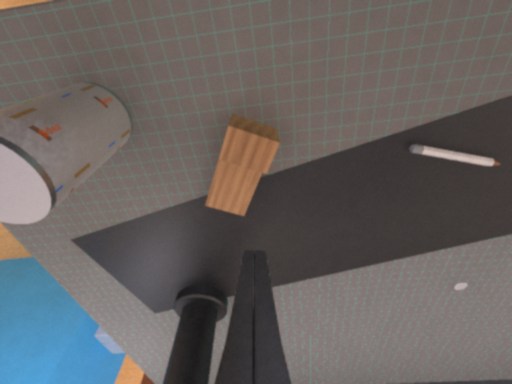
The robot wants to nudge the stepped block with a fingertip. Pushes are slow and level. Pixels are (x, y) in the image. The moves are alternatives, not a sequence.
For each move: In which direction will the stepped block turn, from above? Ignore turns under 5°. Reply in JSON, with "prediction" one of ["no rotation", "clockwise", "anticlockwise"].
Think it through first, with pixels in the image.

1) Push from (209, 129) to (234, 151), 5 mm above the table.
Center of mass: (242, 162)
The line of the push goes through the center of mass.
That leaves almost no lever to turn it.
Answer: {"prediction": "no rotation"}

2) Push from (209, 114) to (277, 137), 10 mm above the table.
Center of mass: (242, 162)
Looking along the push, its line passes 37 mm left of the center of mass.
Pushing on the left turns it clockwise.
Answer: {"prediction": "clockwise"}

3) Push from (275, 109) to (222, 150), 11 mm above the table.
Center of mass: (242, 162)
Looking along the push, its line passes 23 mm right of the center of mass.
Pushing on the right turns it counterclockwise.
Answer: {"prediction": "anticlockwise"}

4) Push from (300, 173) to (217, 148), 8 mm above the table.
Center of mass: (242, 162)
Looking along the push, its line passes 5 mm right of the center of mass.
Pushing on the right turns it counterclockwise.
Answer: {"prediction": "anticlockwise"}

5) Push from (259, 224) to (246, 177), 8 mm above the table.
Center of mass: (242, 162)
The line of the push goes through the center of mass.
The fingertip meets that side 59° from head-on, so it slides along it, and the force ends up left of the center of mass.
That turns it clockwise.
Answer: {"prediction": "clockwise"}

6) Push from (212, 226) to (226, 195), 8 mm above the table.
Center of mass: (242, 162)
The line of the push goes through the center of mass.
That leaves almost no lever to turn it.
Answer: {"prediction": "no rotation"}
